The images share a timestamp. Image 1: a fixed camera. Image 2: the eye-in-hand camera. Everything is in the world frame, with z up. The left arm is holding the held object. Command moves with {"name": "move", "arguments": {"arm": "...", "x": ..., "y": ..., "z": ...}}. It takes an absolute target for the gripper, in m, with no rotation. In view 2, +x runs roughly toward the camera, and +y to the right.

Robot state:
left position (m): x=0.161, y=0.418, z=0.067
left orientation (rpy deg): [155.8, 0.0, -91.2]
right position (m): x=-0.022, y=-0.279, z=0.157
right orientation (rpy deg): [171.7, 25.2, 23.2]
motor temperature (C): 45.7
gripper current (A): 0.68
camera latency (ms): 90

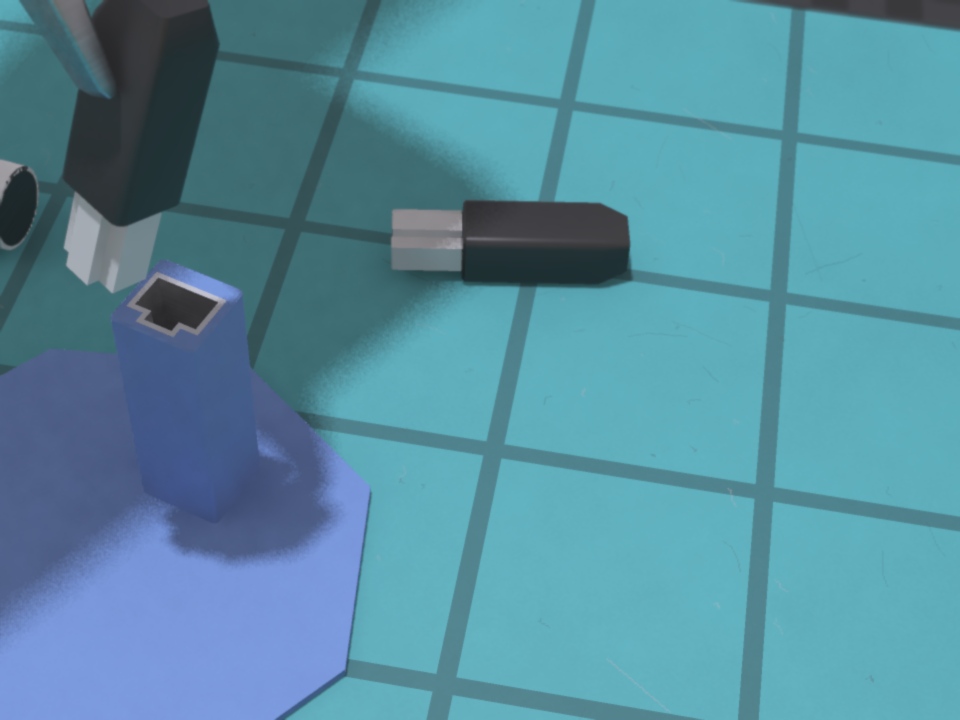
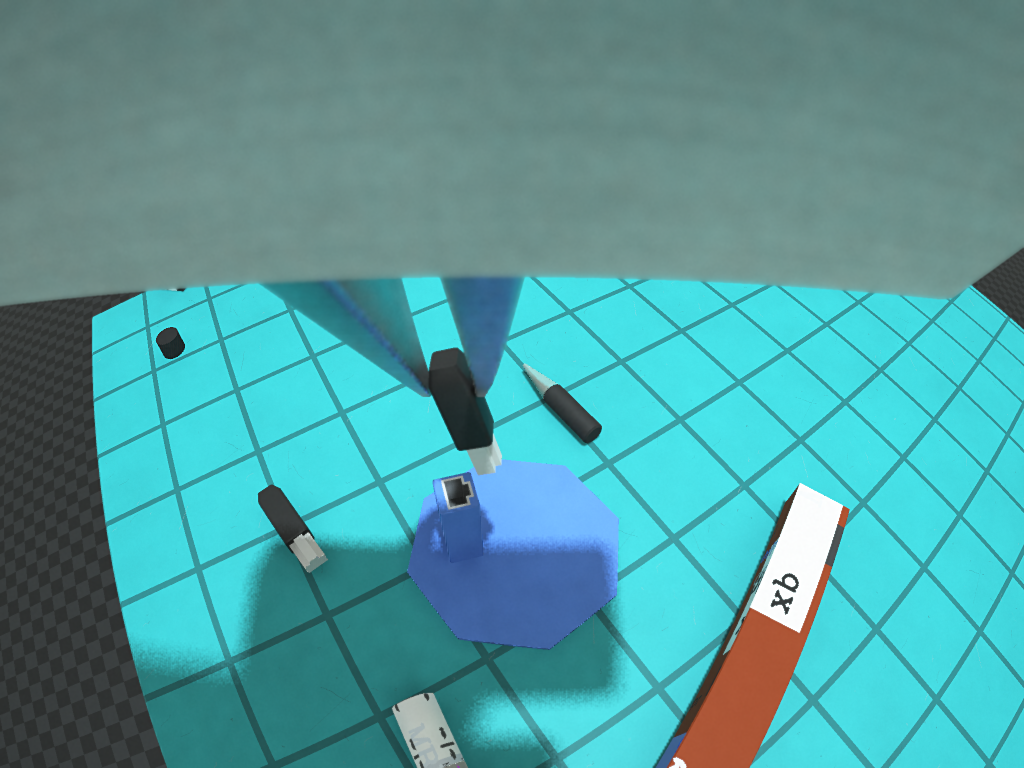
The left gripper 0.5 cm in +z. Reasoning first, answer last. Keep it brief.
Now at x=0.161, y=0.418, z=0.067
Move by x=0.000, y=0.000, z=0.005
x: 0.161 + 0.000 = 0.161
y: 0.418 + 0.000 = 0.418
z: 0.067 + 0.005 = 0.072
=> {"name": "move", "arguments": {"arm": "left", "x": 0.161, "y": 0.418, "z": 0.072}}
